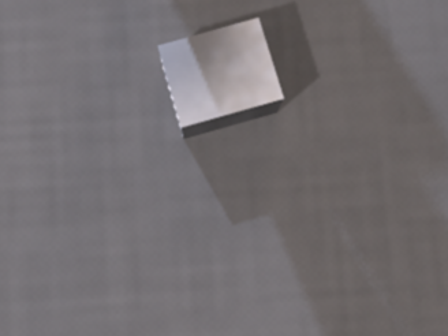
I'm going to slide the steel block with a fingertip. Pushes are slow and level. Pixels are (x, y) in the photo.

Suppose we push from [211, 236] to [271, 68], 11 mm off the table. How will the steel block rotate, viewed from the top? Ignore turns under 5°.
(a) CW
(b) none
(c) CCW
c
